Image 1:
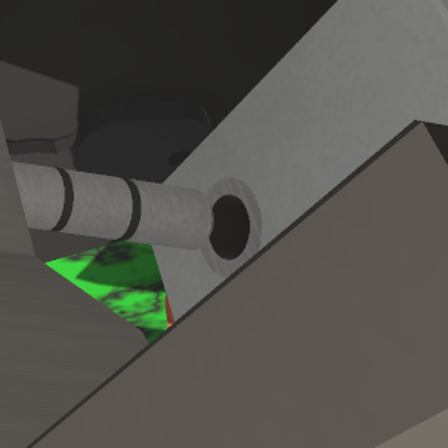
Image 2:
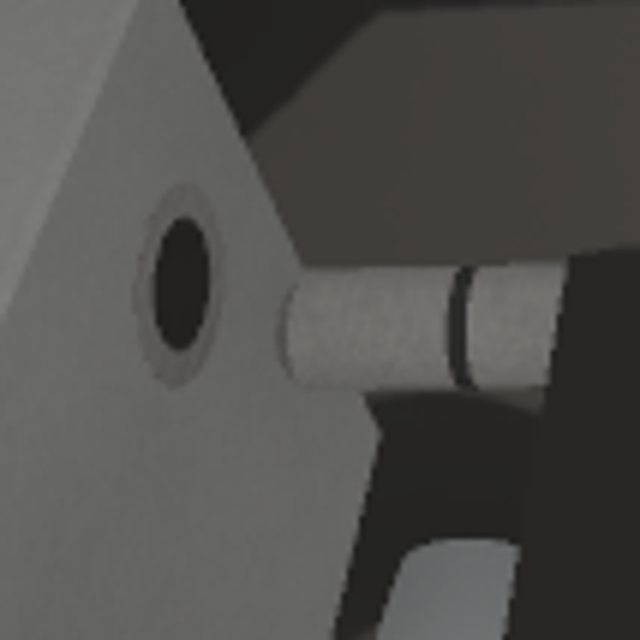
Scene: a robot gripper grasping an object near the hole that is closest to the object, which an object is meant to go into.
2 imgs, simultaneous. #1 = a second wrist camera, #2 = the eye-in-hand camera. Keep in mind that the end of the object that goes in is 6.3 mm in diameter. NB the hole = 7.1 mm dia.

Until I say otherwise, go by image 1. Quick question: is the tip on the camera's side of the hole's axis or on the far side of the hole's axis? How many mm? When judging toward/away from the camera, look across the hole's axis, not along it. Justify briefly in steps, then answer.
Image 1: tip at (200, 220), hole at (228, 226)
Image 2: tip at (292, 329), hole at (182, 283)
Let g be the gap along the axis, d the offset away from image 1's camera, and s the offset downward in image 1
s ≈ -0.3 mm
In image 1 it looks 2.7 mm out along the axis: 0.8 g + 0.6 d = 2.7
In image 2 it looks 2.5 mm across the axis (down is positive): -0.95 d + 0.32 s = 2.5
Solving: g = 5.4 mm, d = -2.7 mm
Answer: 2.7 mm to the camera's side
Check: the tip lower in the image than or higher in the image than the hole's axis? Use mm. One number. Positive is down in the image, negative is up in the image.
-0.3
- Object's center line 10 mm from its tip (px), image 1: (115, 208)
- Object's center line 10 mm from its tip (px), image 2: (482, 326)
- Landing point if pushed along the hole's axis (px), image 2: (189, 331)
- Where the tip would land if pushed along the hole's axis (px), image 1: (245, 226)
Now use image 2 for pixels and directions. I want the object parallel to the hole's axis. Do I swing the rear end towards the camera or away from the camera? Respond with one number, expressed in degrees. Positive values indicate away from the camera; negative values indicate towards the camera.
0
